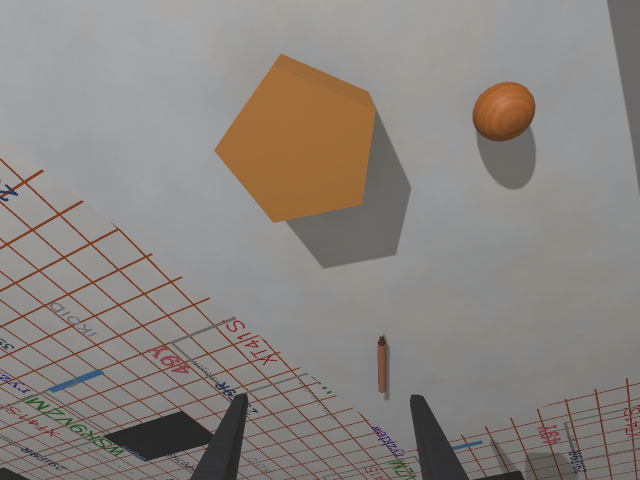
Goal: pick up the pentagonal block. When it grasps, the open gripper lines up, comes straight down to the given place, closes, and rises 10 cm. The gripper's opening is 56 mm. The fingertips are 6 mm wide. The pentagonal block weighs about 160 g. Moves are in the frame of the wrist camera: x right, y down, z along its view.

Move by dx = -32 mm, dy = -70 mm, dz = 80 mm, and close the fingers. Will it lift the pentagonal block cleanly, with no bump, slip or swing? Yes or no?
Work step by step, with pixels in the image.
Open fingertips: (217, 212) and (317, 211)
Their height above the table: 43 mm
Way in: clear.
Between the pads: nothing. They close 6 mm short of it.
Answer: No
